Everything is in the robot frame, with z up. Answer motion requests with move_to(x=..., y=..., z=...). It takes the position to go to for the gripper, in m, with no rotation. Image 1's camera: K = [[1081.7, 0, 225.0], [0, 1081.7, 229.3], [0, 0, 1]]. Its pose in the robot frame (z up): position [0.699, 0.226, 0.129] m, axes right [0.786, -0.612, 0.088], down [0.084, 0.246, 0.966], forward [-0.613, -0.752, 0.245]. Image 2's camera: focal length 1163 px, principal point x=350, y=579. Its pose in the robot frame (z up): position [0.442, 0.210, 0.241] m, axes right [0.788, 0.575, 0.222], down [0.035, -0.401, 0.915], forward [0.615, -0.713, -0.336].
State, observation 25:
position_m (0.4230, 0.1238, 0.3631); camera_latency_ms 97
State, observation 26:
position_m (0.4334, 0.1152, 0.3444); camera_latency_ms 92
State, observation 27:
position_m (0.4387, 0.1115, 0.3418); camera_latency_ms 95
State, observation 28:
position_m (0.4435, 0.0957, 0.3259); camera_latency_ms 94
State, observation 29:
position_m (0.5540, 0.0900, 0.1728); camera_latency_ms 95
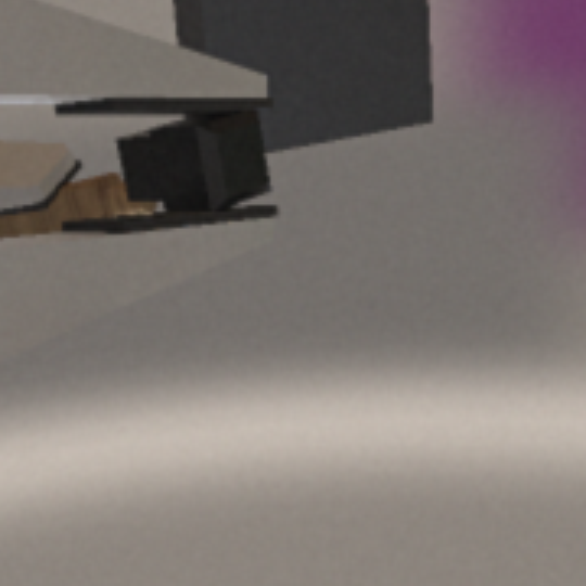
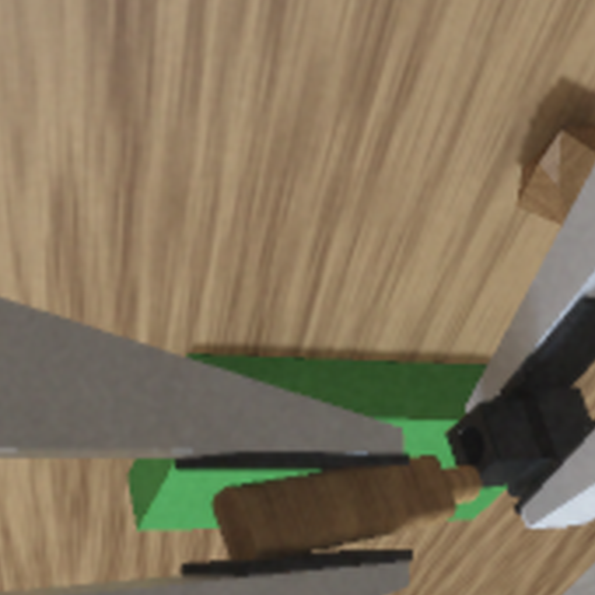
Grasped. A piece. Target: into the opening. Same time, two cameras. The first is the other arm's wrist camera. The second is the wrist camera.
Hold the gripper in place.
move_to(x=0.5540, y=0.0900, z=0.1728)
